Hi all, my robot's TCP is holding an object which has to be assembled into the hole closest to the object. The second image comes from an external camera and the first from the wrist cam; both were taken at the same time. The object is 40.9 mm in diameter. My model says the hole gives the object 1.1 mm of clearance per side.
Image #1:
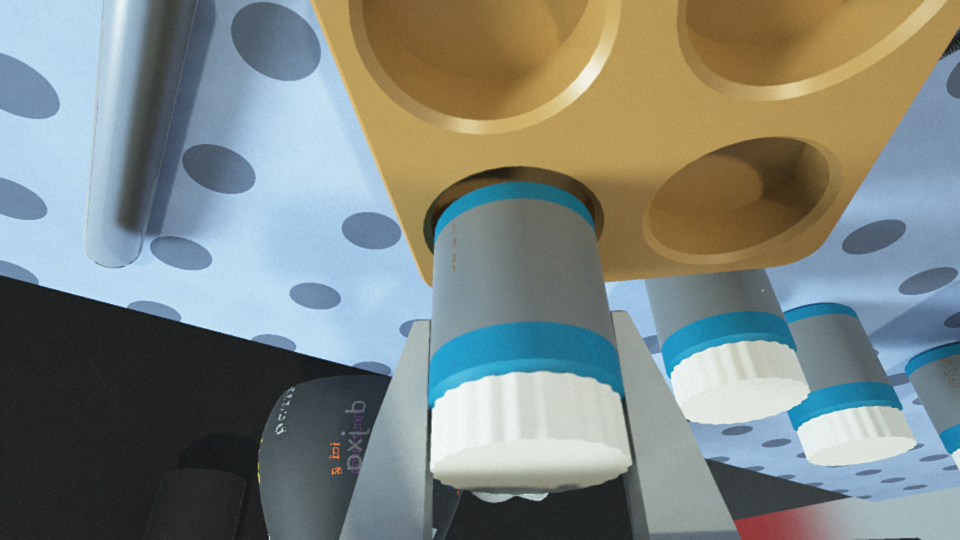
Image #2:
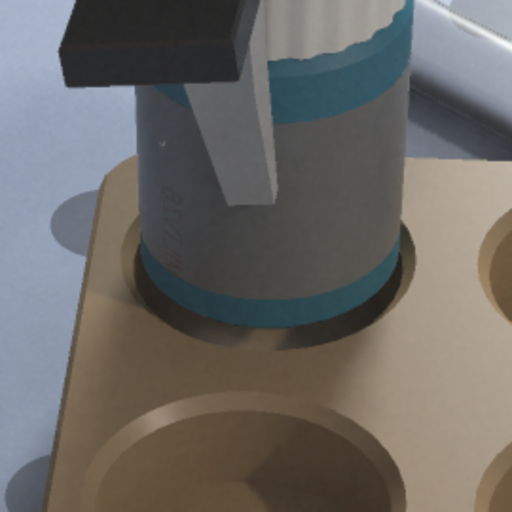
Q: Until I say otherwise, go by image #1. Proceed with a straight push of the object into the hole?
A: Yes. It's lined up and straight, so slide it straight in.
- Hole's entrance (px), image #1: [513, 232]
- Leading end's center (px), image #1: [513, 232]
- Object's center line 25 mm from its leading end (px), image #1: [519, 314]
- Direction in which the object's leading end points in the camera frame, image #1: [-0.02, -0.81, 0.58]
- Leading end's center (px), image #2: [269, 255]
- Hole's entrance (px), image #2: [267, 255]
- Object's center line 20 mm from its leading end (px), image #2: [270, 149]
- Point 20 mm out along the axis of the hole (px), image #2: [269, 149]
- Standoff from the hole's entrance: 0.2 mm
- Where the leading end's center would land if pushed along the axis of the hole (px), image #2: [269, 255]
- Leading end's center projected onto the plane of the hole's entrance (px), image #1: [513, 231]
